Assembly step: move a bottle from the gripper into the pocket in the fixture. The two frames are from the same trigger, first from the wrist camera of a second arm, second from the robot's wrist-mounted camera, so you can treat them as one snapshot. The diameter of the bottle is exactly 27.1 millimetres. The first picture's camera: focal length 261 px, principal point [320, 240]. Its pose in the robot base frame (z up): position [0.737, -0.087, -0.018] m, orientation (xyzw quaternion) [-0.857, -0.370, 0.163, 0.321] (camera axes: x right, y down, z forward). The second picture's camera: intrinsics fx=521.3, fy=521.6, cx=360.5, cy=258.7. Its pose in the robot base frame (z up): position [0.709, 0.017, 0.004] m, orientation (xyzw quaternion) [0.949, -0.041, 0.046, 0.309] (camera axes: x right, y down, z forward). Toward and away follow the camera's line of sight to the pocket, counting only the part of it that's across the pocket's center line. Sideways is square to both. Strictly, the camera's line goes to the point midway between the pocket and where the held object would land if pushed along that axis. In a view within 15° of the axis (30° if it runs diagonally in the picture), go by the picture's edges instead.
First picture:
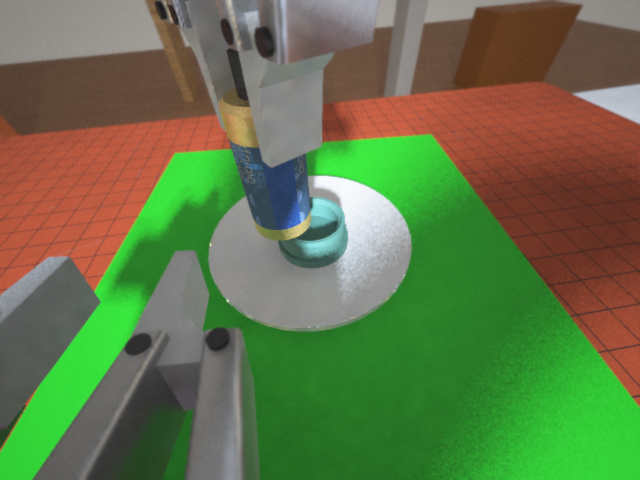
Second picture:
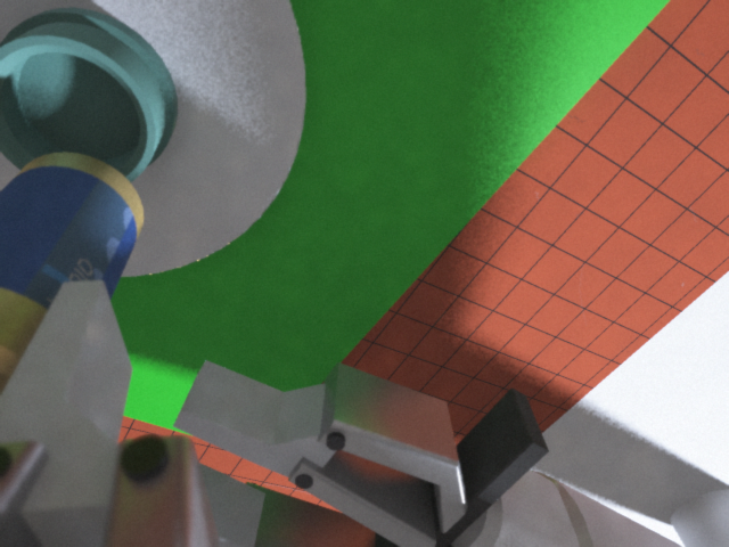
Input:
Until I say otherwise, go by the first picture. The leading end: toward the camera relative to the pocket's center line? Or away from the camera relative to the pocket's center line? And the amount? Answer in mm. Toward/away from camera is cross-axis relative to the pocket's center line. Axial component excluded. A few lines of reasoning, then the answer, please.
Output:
The first picture: leading end at [284, 223], pocket at [311, 218]
The second picture: leading end at [83, 203], pocket at [69, 122]
Let g be the gap along the axis, d the offset away from the first picture's camera, and s the offset to the right in the first picture
s ≈ -14.2 mm
In the first picture it looks -1.2 mm out along the axis: 0.73 g + 0.68 d + 0.05 s = -1.2
In the second picture it looks 12.9 mm across the axis (right is positive): -0.94 d - 0.33 s = 12.9
Solving: g = 7.5 mm, d = -8.7 mm
=> Toward, 8.7 mm

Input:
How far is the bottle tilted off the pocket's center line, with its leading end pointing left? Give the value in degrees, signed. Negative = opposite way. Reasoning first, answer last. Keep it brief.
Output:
Leading end at [284, 223]
20 mm back along its center line: [277, 189]
If it were straight, that would be at [277, 190]
The difference has a component of 0.1 px right
At about 2.32 px/mm, that's 0.1 / 2.32 = 0.0 mm
Its back end leans asin(0.0 / 20) = 0° that way
=> 0
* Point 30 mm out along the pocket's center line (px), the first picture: [307, 169]
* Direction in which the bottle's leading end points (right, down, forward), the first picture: [0.04, 0.68, 0.74]
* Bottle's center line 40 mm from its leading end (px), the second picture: [6, 320]
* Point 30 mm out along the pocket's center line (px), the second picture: [12, 184]
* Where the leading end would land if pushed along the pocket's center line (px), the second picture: [93, 188]
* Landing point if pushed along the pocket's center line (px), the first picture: [286, 233]
